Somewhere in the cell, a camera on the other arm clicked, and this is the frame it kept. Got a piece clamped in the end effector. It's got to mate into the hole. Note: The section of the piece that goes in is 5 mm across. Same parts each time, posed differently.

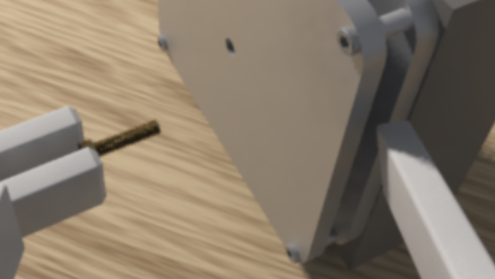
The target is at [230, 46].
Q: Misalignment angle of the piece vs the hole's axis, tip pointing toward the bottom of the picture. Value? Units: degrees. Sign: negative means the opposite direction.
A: 0
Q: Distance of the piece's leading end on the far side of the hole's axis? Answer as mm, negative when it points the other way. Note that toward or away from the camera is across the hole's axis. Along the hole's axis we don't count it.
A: 7.0
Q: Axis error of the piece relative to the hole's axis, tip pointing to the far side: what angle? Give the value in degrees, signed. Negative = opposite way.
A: 0
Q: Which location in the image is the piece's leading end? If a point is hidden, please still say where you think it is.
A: [158, 126]
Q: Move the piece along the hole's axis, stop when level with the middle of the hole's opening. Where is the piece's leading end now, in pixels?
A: [239, 94]
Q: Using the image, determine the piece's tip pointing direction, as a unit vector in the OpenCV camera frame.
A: [0.90, -0.30, 0.32]

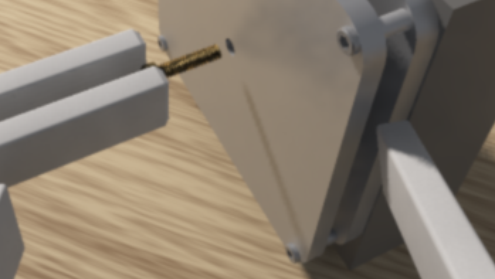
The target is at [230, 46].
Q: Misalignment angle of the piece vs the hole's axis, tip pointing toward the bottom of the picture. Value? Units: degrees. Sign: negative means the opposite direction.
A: 0
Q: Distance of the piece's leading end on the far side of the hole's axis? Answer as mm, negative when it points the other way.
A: 0.0
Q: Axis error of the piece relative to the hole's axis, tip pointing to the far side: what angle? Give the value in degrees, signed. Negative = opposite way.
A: 0
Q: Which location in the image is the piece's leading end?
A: [218, 51]
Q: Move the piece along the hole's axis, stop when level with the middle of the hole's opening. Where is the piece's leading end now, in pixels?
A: [230, 46]
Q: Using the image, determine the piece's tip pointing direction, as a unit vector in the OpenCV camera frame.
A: [0.89, -0.31, 0.33]

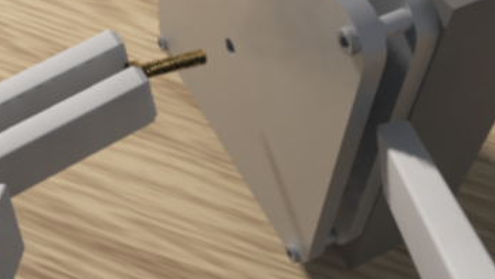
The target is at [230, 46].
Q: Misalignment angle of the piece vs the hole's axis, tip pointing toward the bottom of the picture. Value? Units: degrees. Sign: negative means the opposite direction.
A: 6
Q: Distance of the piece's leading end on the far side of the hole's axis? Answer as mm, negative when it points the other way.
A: 0.1
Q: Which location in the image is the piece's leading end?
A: [204, 56]
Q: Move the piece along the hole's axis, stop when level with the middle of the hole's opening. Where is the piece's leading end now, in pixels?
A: [230, 46]
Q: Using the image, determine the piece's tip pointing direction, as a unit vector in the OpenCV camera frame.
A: [0.92, -0.21, 0.32]

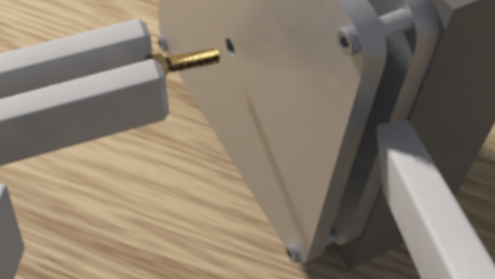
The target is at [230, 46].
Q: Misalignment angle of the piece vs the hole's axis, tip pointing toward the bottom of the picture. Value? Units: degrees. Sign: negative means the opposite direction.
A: 8
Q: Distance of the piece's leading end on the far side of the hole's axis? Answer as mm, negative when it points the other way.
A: 1.4
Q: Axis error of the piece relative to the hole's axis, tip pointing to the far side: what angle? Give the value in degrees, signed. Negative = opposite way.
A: 18
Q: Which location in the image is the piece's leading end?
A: [215, 55]
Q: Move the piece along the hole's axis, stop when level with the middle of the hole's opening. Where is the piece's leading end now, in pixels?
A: [229, 50]
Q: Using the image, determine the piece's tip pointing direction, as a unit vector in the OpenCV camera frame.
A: [0.80, -0.11, 0.59]

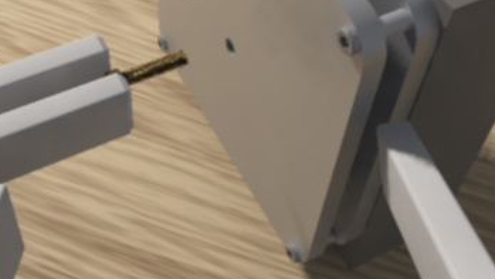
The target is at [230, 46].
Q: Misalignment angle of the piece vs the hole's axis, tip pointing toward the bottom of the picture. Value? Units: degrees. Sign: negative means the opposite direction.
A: 0
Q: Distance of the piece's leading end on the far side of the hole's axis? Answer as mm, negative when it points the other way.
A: -2.3
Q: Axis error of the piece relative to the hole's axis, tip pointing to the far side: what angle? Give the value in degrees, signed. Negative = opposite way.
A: 0
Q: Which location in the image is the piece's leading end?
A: [184, 57]
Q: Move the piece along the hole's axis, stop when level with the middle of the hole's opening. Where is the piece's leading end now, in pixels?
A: [230, 40]
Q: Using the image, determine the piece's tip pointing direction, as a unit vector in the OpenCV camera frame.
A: [0.89, -0.31, 0.33]

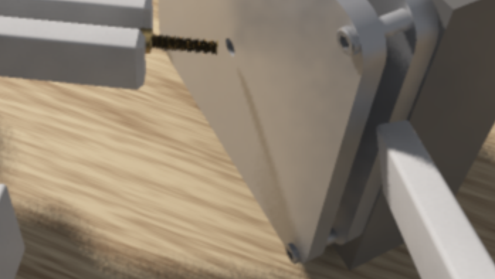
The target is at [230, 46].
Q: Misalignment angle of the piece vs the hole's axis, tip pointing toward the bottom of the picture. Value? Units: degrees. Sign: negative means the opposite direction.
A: 26
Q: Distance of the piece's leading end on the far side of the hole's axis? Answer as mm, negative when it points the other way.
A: -0.5
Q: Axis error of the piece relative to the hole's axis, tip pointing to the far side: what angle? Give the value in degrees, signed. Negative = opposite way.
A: -21
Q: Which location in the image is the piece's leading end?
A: [217, 47]
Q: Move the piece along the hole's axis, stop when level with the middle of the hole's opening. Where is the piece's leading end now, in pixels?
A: [229, 43]
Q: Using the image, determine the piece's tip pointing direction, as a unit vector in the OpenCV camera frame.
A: [0.99, 0.09, -0.05]

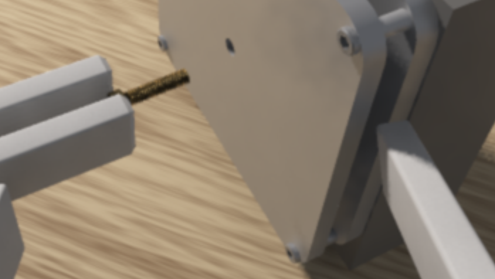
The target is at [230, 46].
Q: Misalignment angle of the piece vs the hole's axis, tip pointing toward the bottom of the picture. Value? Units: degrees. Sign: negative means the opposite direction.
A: -1
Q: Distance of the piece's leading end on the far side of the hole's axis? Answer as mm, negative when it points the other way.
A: -0.8
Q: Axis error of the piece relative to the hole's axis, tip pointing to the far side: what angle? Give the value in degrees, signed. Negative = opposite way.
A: -2
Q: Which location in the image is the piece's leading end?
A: [186, 75]
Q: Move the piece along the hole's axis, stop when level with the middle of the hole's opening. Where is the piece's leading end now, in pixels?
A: [235, 57]
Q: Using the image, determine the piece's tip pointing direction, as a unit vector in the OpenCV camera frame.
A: [0.89, -0.33, 0.30]

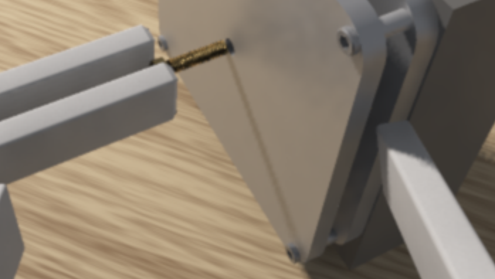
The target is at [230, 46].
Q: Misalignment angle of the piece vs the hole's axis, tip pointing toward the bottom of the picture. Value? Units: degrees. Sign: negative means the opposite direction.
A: 0
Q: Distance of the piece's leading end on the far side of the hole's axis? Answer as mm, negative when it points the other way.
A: 4.1
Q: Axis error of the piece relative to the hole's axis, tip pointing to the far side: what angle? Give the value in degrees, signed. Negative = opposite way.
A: 0
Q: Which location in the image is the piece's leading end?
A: [224, 47]
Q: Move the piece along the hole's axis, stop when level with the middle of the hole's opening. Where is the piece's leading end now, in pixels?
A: [225, 46]
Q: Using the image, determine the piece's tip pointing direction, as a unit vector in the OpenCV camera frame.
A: [0.89, -0.31, 0.33]
